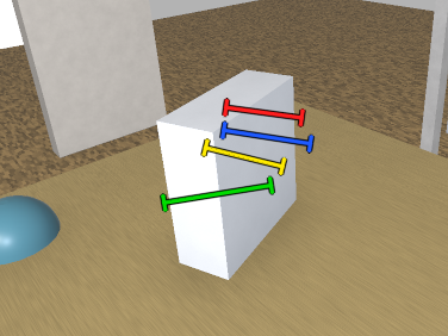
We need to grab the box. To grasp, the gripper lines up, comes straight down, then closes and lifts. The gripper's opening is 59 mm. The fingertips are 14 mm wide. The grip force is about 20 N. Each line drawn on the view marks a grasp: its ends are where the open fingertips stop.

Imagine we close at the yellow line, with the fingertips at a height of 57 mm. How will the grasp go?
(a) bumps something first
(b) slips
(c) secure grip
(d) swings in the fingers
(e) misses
c
